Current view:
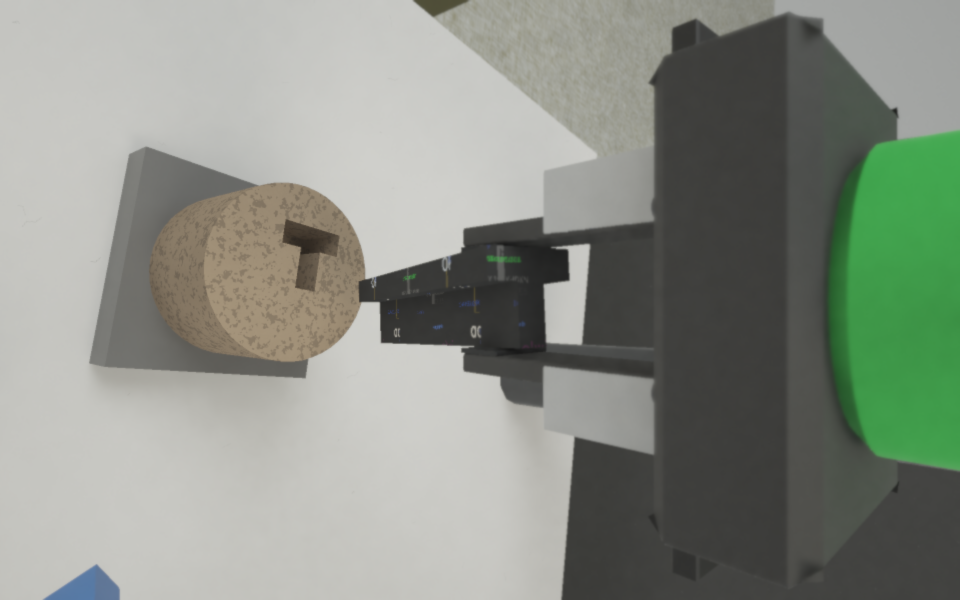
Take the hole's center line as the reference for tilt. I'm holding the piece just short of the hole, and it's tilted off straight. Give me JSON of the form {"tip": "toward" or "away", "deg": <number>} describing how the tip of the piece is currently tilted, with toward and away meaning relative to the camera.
{"tip": "away", "deg": 21}
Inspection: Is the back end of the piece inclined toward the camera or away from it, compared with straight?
The back end is inclined 21° toward the camera.
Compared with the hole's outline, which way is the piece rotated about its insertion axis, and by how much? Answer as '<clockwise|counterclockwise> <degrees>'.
counterclockwise 9
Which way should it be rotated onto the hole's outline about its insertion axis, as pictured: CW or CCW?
CW
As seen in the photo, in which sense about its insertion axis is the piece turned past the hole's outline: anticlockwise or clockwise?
anticlockwise
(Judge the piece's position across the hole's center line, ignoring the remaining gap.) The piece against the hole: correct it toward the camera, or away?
toward the camera
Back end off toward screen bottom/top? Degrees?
Toward screen top, 4°
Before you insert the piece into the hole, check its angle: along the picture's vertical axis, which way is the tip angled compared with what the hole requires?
Down
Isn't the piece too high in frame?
No
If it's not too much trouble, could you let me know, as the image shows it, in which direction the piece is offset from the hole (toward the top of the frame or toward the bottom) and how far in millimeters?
Toward the bottom of the frame, 24.8 mm
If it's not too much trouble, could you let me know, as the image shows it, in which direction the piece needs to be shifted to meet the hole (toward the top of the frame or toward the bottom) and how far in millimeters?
Toward the top of the frame, 24.8 mm
